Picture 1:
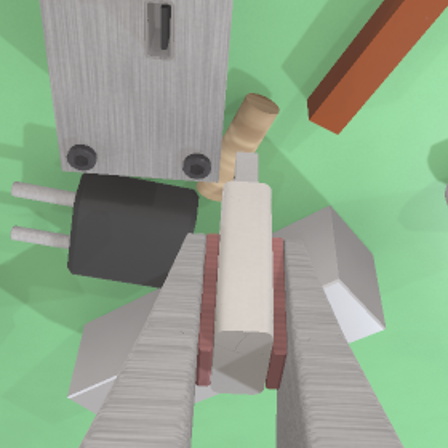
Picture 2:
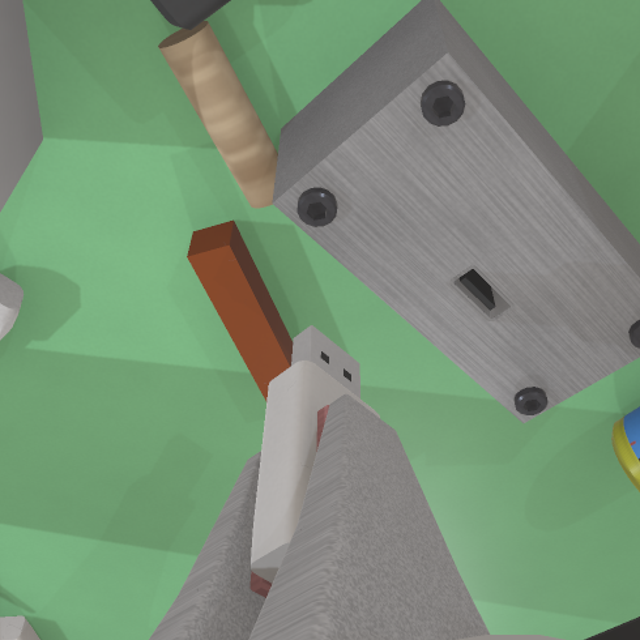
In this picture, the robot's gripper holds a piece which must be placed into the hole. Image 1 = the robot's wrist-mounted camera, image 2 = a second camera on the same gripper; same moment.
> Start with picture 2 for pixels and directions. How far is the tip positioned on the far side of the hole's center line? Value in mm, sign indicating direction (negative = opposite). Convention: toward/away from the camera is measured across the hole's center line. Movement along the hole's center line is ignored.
-6

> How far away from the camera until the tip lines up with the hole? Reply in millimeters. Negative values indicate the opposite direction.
6

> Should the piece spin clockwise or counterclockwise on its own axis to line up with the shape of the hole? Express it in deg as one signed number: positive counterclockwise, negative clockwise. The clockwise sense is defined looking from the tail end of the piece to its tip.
-0.2

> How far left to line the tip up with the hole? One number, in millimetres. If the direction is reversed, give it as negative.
-29

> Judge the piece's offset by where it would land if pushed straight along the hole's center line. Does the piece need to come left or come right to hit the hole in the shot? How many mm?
Right, 29 mm

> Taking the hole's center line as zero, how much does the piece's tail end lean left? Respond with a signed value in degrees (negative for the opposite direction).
0.5

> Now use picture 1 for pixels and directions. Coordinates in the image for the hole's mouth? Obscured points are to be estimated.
(159, 30)

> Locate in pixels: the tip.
(244, 173)

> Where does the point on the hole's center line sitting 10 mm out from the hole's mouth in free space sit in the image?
(153, 55)

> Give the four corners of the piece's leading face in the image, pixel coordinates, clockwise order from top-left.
(236, 150), (258, 152), (253, 195), (232, 193)

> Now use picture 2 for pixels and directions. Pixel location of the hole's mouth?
(482, 294)

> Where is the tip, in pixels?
(327, 350)

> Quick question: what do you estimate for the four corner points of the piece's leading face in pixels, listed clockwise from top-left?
(292, 337), (311, 323), (360, 363), (341, 376)

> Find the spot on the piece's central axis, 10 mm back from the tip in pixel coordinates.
(325, 391)

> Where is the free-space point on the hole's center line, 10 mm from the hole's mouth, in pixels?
(489, 328)

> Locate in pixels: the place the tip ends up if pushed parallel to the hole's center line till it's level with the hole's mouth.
(328, 286)

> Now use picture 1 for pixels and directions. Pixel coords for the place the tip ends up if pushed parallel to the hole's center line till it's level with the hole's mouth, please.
(246, 121)
